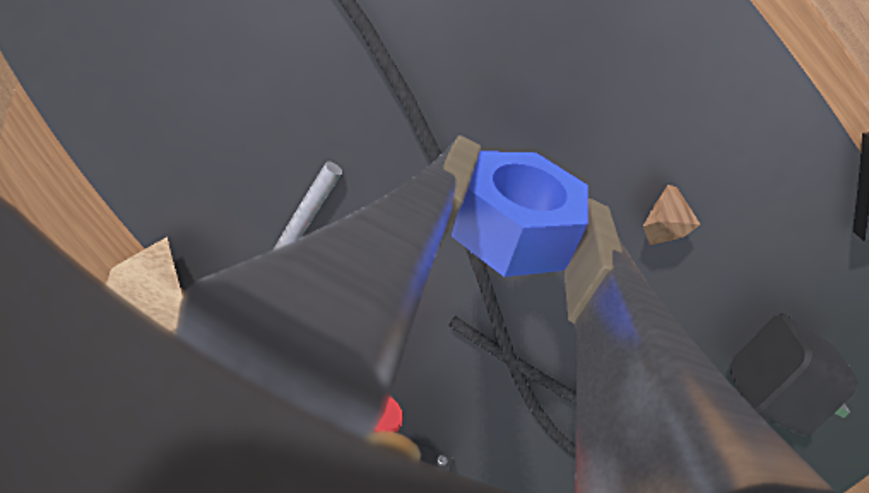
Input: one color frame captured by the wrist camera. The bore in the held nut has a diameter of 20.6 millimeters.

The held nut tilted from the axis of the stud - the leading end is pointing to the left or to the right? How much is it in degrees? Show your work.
Leading end at (512, 234)
10 mm back along its center line: (522, 206)
If it were straight, that would be at (528, 205)
The difference has a component of 4.8 px to the left
At about 3.67 px/mm, that's 4.8 / 3.67 = 1.3 mm
Its tail end leans asin(1.3 / 10) = 7° that way, so its leading end points to the right
=> right, 7°
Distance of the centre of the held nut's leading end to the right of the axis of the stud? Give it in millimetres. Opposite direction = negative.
9.8
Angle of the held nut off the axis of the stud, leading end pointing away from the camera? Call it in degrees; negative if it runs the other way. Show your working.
Leading end at (512, 234)
10 mm back along its center line: (522, 206)
If it were straight, that would be at (528, 205)
The difference has a component of 3.0 px nearer to the camera
At about 1.32 px/mm, that's 3.0 / 1.32 = 2.3 mm
Its tail end leans asin(2.3 / 10) = 13° that way, so its leading end points further from the camera
=> 13
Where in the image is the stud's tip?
(379, 409)
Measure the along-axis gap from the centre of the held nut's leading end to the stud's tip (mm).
91.5 mm
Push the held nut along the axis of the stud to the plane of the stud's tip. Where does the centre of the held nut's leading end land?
(400, 426)
